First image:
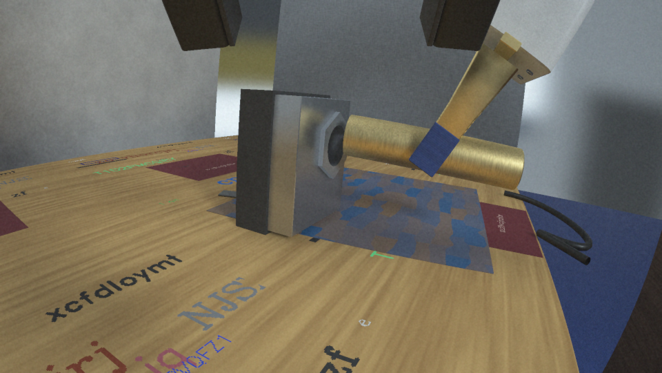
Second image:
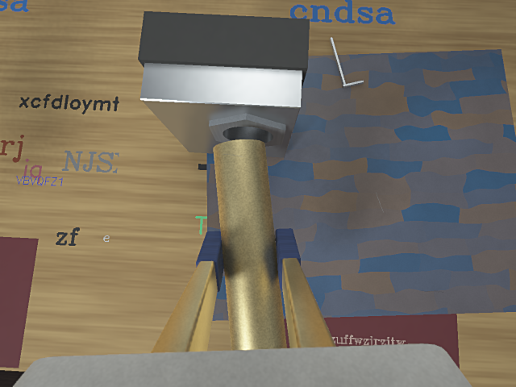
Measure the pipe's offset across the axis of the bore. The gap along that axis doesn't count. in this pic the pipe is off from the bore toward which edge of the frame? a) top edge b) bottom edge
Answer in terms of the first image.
a
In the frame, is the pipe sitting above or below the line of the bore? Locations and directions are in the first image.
Above
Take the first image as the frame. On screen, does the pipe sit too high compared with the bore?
Yes
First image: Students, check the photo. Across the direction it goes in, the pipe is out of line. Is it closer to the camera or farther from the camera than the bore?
Closer
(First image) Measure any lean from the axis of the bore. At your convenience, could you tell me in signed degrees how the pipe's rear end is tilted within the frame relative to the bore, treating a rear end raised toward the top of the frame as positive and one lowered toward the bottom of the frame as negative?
-2°
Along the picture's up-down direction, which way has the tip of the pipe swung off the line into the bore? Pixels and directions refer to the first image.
Upward
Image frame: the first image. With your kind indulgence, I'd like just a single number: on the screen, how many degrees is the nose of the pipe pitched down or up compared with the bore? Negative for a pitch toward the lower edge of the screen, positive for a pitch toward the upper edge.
+2°
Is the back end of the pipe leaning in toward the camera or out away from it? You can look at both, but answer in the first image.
away
